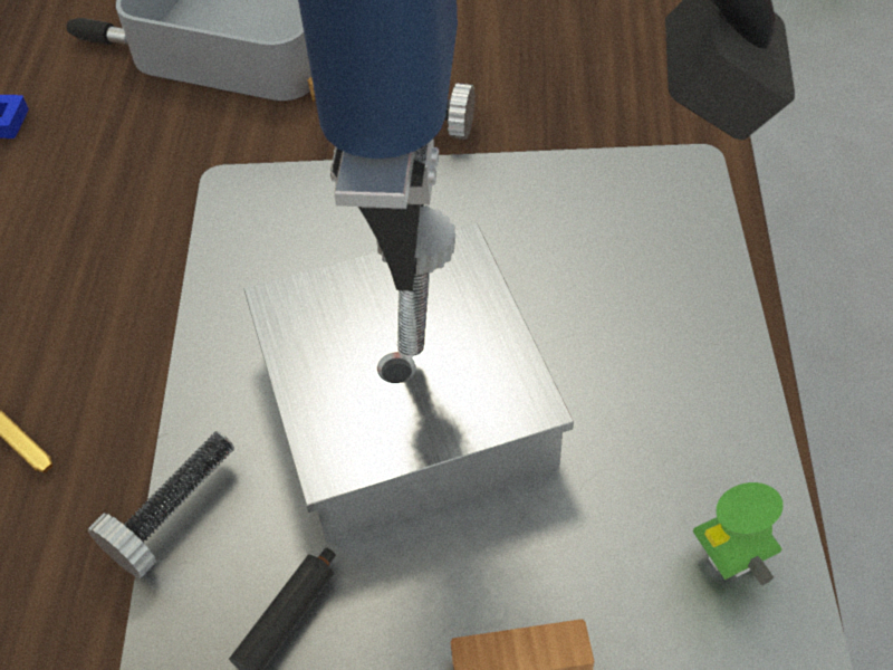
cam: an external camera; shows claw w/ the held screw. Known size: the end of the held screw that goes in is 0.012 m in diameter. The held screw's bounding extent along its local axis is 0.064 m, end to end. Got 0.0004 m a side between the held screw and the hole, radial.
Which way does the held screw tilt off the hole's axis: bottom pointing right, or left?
left

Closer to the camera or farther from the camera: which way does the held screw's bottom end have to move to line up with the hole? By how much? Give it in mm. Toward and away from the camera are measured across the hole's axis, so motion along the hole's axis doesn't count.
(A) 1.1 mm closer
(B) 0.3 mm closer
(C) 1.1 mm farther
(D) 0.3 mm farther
A

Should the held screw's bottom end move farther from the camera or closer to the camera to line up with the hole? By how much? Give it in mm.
closer, 1.1 mm

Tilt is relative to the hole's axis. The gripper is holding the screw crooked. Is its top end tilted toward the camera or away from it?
away

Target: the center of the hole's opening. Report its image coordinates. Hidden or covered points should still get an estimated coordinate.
[396, 367]

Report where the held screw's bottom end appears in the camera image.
[410, 347]

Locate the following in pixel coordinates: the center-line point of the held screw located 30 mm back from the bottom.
[413, 295]

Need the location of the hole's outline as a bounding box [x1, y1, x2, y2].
[381, 355, 411, 380]

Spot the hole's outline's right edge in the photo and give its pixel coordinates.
[411, 365]

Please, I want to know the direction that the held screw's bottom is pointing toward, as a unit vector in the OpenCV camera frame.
[-0.06, 0.67, 0.74]

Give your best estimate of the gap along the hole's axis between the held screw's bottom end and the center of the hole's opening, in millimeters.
11.3 mm

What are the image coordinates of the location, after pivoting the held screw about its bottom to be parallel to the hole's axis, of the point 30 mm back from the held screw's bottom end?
[405, 301]

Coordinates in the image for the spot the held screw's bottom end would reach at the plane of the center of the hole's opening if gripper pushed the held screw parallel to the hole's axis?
[412, 363]
